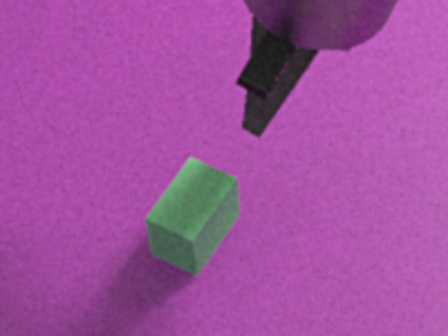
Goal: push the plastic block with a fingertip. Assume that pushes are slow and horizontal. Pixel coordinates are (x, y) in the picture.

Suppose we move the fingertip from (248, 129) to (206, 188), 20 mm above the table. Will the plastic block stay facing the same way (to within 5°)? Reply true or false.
true
